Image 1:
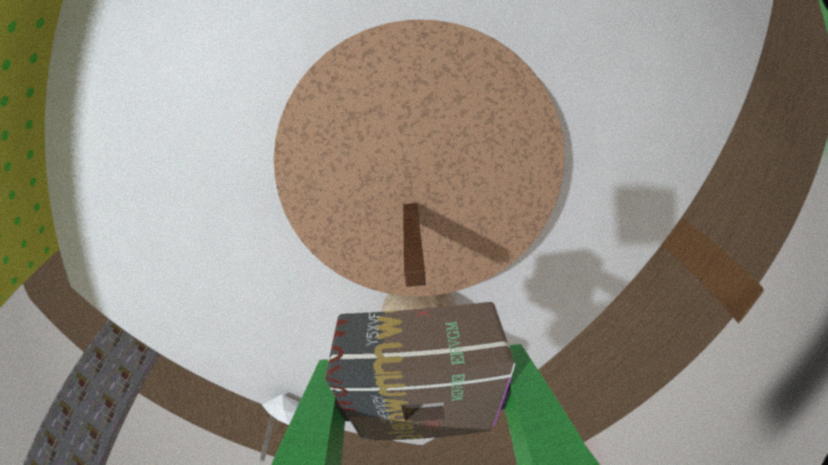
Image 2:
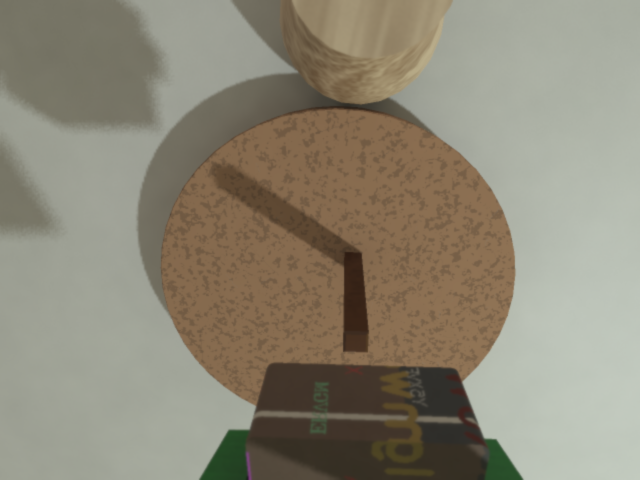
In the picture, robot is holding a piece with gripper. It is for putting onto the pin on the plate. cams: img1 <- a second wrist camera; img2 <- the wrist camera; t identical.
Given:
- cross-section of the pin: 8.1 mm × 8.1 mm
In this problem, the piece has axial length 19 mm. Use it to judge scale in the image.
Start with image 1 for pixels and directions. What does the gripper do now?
It's lined up and straight, so push it straight on.

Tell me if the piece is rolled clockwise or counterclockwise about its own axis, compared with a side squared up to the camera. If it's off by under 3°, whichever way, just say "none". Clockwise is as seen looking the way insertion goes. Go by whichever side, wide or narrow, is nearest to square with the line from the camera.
none
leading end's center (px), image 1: (420, 356)
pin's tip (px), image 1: (415, 279)
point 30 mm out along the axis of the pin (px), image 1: (419, 339)
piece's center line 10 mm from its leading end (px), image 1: (422, 384)
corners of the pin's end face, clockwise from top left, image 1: (406, 274), (423, 272), (424, 285), (407, 286)
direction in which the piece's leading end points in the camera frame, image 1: [-0.03, -0.49, 0.87]
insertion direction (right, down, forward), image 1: [-0.03, -0.49, 0.87]
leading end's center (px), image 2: (359, 436)
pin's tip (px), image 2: (355, 343)
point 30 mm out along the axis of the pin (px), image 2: (358, 418)
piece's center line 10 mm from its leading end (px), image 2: (360, 477)
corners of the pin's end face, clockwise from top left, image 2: (345, 334), (366, 335), (365, 352), (345, 351)
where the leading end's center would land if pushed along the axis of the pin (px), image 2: (355, 341)
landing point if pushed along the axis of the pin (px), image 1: (415, 281)
